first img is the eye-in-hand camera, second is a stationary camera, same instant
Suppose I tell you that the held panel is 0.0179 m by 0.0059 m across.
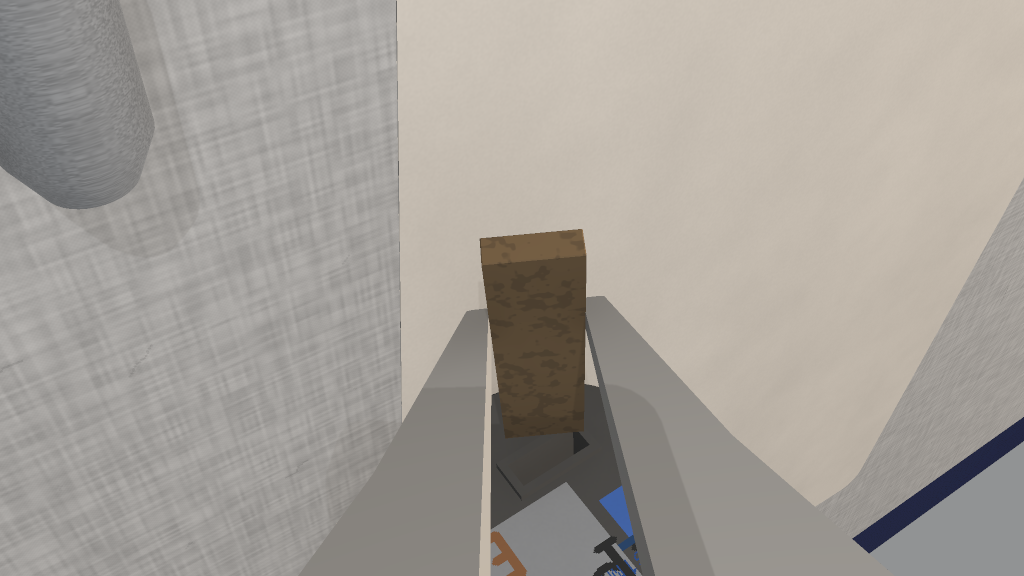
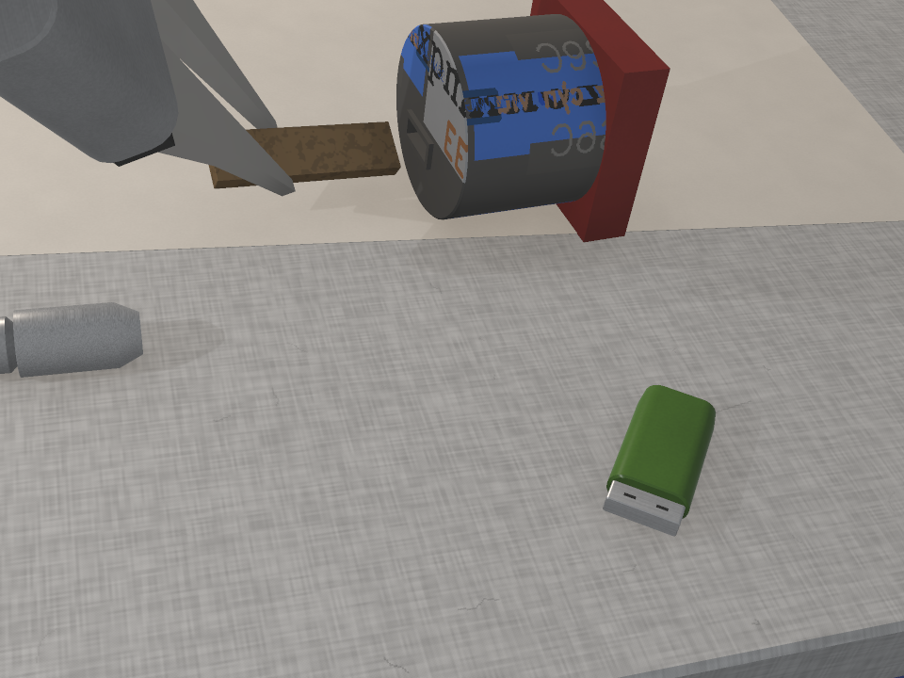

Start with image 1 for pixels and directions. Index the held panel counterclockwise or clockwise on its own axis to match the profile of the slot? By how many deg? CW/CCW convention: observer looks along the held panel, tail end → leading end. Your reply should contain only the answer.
30° counterclockwise

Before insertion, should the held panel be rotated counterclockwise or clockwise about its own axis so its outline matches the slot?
counterclockwise

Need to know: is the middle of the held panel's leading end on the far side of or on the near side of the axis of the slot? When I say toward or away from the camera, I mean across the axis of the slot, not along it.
far side

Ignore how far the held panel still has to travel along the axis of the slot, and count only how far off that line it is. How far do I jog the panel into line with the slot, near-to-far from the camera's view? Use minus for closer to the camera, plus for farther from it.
-3 mm

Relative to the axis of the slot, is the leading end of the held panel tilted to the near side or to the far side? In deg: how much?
6° to the far side

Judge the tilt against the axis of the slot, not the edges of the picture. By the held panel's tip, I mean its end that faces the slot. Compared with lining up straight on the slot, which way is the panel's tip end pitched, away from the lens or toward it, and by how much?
Away from the lens, 6°

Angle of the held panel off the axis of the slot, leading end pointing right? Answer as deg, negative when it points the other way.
0

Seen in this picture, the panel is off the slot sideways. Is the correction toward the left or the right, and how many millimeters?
Toward the right, 1 mm

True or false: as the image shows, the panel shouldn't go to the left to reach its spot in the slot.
True
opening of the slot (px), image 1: (548, 454)
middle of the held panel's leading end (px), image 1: (543, 423)
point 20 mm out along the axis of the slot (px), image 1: (545, 406)
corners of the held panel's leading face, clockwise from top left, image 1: (503, 415), (580, 408), (583, 431), (505, 438)
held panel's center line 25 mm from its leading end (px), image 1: (539, 367)
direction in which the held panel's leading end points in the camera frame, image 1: [0.06, 0.58, 0.81]
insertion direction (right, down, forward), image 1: [0.06, 0.66, 0.75]
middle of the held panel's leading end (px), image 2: (392, 148)
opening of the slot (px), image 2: (416, 139)
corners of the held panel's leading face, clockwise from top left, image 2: (388, 121), (401, 167), (395, 174), (383, 129)
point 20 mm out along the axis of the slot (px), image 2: (362, 145)
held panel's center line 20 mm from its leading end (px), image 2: (339, 151)
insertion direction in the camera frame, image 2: [0.92, -0.17, 0.34]
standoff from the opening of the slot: 8 mm
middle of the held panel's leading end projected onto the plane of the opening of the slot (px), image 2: (414, 145)
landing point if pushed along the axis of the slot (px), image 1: (544, 443)

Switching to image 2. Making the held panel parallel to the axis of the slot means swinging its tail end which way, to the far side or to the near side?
far side

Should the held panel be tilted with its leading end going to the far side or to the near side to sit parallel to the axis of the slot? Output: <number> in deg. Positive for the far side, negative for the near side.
-5
